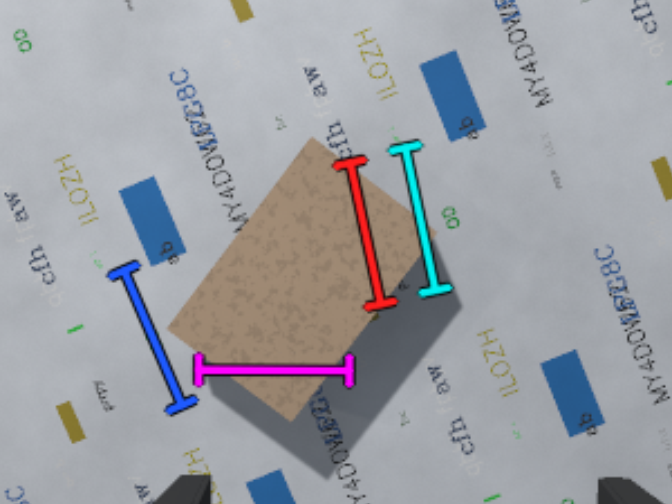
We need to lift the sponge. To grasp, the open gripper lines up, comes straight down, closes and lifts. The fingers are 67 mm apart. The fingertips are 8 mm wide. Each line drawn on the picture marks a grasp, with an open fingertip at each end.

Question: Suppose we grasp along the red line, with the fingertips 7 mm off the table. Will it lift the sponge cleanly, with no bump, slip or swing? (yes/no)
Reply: no
